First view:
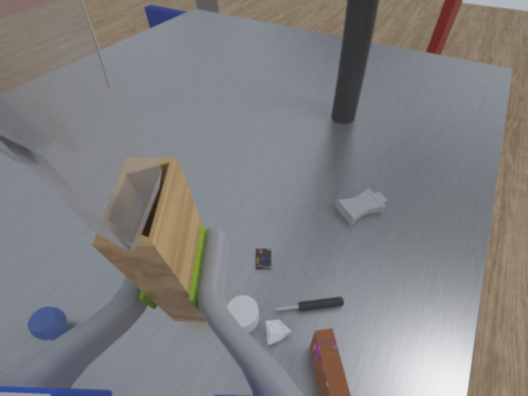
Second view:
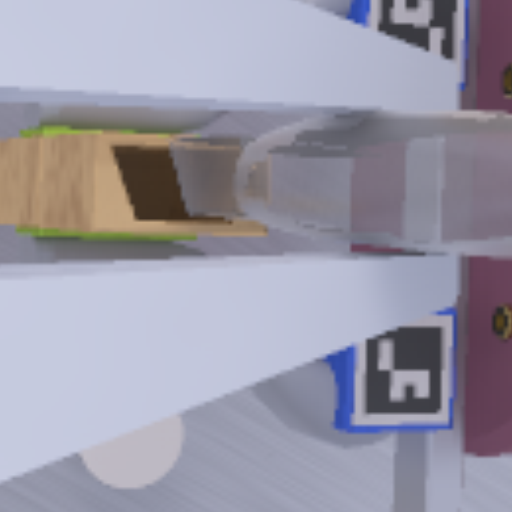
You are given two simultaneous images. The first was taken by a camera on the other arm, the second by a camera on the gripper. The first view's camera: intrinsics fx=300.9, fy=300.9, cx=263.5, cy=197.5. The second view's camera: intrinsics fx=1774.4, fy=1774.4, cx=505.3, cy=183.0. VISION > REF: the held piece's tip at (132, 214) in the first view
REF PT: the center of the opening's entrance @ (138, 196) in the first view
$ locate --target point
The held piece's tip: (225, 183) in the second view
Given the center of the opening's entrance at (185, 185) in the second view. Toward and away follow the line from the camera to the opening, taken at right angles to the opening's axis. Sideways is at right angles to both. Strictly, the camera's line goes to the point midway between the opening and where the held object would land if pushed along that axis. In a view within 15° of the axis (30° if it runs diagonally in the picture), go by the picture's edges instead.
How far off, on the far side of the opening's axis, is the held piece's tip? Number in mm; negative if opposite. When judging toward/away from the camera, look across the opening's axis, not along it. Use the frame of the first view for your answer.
-4
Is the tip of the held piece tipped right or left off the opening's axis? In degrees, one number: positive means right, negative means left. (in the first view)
0
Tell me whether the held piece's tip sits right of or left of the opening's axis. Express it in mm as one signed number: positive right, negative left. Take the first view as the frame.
-3
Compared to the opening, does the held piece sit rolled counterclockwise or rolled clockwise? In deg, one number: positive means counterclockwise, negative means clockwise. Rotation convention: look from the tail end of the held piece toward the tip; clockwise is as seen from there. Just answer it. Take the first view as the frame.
-4
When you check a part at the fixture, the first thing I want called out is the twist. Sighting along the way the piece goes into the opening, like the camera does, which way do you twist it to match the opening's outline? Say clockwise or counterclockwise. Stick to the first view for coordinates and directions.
counterclockwise
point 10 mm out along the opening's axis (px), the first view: (116, 162)
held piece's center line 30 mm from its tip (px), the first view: (26, 66)
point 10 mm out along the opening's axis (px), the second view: (215, 185)
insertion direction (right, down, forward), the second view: [-0.49, 0.00, 0.87]
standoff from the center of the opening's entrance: 1 mm
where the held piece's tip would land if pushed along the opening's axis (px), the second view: (224, 183)
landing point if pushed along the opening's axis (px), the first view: (133, 216)
